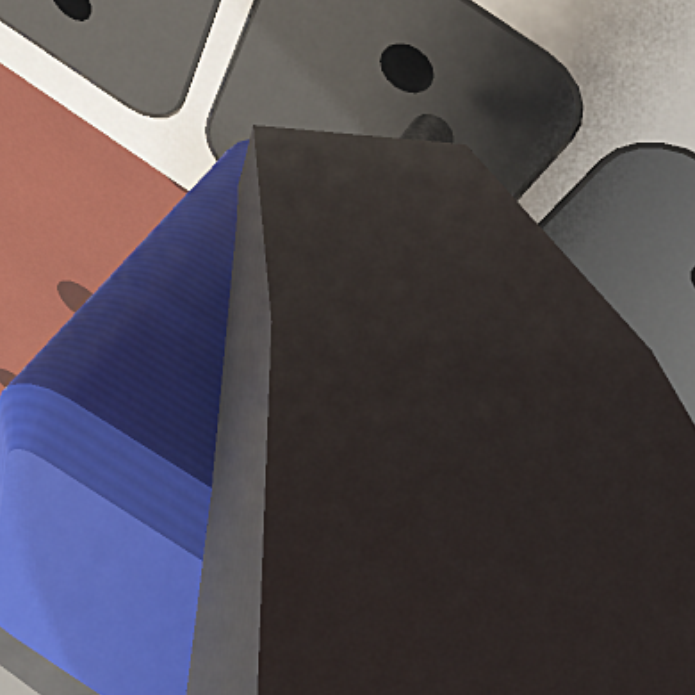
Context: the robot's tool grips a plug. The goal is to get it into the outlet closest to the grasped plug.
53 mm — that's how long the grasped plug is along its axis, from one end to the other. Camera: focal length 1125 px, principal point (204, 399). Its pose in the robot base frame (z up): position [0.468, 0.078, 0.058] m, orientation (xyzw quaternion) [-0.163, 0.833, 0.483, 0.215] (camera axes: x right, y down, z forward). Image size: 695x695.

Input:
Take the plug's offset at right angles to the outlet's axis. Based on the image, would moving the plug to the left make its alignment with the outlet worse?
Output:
No
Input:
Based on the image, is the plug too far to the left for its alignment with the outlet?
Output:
No
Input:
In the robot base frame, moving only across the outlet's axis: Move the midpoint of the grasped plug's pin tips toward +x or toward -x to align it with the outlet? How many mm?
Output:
+x, 6.5 mm
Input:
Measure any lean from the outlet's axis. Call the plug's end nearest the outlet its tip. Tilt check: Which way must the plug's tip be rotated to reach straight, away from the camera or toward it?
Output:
The tip must be rotated 9° toward the camera.
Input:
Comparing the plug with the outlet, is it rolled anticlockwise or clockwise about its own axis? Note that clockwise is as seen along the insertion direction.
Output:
Anticlockwise
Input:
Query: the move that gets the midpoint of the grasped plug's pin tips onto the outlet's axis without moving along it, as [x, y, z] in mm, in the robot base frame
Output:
[6.5, -1.3, 0.0]
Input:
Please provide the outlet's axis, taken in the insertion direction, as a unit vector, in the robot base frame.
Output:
[0.00, 0.00, -1.00]
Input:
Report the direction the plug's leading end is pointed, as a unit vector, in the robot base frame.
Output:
[0.00, 0.16, -0.99]
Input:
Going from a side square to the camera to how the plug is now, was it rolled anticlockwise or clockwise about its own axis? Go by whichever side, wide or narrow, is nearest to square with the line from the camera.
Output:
Anticlockwise
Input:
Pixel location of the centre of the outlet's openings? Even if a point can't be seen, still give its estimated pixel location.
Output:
(369, 128)
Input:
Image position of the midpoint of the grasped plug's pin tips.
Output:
(397, 204)
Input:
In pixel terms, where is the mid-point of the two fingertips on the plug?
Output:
(288, 313)
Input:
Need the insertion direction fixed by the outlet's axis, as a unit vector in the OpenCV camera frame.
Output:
[0.51, -0.74, 0.44]
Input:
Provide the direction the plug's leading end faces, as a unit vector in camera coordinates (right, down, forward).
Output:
[0.50, -0.65, 0.57]
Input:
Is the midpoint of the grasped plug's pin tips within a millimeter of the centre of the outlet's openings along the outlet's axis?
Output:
No
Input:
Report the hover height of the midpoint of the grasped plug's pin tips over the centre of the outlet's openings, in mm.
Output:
6.1 mm
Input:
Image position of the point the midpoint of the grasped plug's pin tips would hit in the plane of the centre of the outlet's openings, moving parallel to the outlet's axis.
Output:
(424, 165)
